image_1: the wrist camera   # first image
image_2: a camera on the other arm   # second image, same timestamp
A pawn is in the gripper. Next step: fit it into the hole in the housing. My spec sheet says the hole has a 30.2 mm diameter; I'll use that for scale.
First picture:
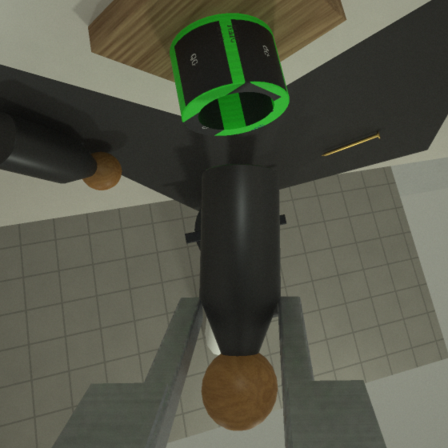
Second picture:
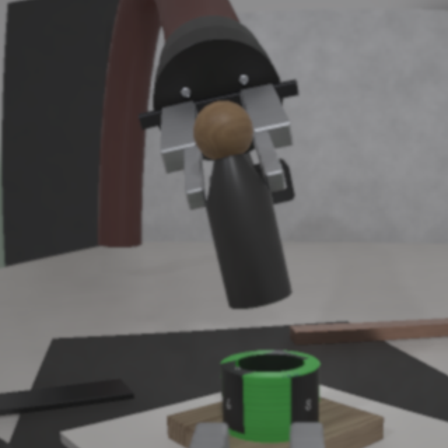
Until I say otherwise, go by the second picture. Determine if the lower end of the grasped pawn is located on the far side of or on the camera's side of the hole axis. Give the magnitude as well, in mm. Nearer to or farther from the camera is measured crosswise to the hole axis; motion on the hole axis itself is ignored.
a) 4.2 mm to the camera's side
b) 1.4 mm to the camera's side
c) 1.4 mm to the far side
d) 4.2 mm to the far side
d
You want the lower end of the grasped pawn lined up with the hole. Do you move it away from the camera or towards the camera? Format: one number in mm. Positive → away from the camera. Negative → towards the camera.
-4.2
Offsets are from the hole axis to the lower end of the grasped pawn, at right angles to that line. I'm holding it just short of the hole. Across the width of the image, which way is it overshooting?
To the left.
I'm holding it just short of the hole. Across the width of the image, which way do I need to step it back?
To the right.
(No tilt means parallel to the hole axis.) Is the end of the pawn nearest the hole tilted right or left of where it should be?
right
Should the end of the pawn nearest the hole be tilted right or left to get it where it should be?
left
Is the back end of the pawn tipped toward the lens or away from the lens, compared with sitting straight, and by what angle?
Toward the lens, 3°
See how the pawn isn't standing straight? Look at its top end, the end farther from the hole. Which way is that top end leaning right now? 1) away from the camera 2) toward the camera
2
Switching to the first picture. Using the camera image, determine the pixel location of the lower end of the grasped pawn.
(240, 174)
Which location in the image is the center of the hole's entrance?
(236, 112)
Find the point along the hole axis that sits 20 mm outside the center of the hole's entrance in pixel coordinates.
(247, 159)
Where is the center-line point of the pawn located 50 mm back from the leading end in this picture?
(240, 316)
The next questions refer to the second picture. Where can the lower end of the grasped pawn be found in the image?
(260, 299)
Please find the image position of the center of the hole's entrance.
(270, 362)
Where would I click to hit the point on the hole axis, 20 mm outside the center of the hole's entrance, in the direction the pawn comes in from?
(269, 316)
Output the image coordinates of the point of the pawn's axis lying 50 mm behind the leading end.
(234, 184)
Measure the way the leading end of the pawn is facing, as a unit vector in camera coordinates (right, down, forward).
[0.20, 0.96, 0.20]
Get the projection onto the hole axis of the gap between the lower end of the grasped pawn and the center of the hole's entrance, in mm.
26.6 mm
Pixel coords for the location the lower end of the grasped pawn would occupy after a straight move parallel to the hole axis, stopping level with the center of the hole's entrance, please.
(261, 360)
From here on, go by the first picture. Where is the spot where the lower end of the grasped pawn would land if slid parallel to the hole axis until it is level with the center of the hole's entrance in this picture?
(226, 109)
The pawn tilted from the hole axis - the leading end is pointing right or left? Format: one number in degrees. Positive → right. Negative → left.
12
